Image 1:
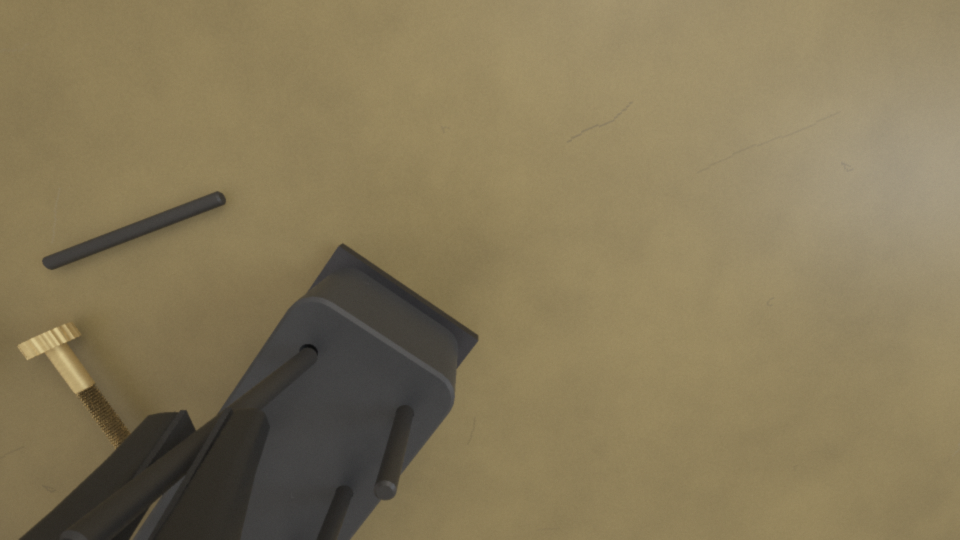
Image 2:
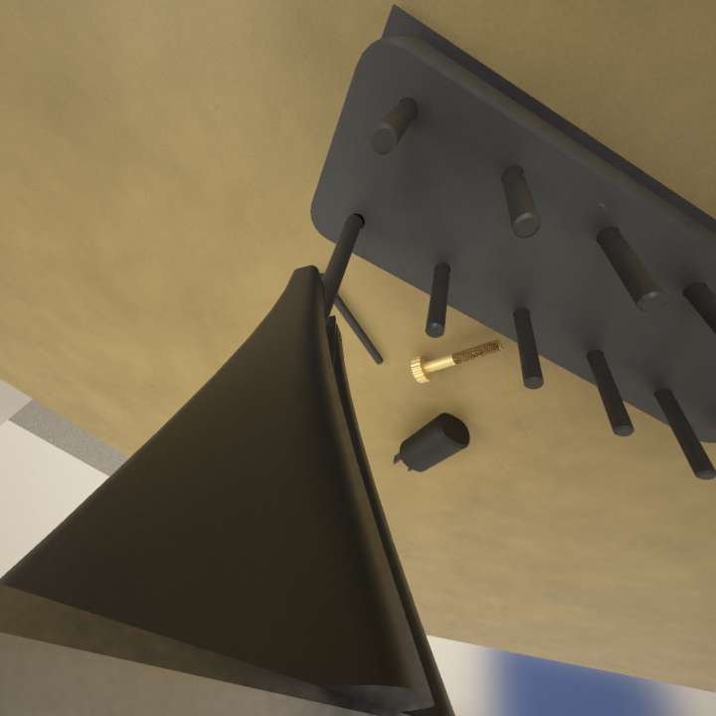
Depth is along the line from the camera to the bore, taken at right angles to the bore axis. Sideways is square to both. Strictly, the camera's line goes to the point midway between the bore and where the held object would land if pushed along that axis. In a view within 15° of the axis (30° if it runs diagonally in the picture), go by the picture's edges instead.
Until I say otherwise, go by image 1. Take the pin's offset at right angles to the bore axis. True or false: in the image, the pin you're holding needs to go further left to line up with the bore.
True

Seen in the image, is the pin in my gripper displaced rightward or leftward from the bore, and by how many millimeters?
Rightward, 1.0 mm

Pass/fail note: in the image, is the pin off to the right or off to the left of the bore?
Off to the right

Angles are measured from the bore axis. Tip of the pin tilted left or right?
Right
